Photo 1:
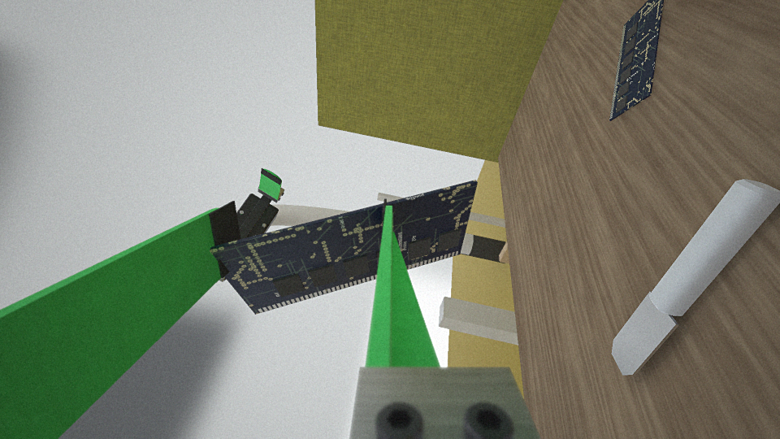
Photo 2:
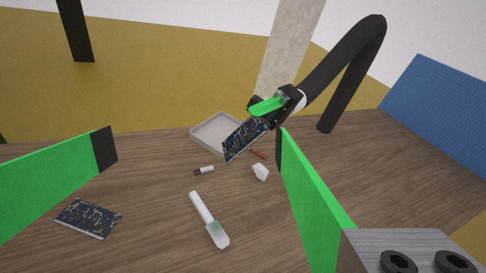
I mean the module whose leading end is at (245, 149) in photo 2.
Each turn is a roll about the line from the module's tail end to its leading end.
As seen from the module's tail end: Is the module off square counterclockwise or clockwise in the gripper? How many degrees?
18.0 degrees counterclockwise
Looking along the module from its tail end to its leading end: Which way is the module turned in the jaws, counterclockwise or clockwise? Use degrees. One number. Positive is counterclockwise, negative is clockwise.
+18.0
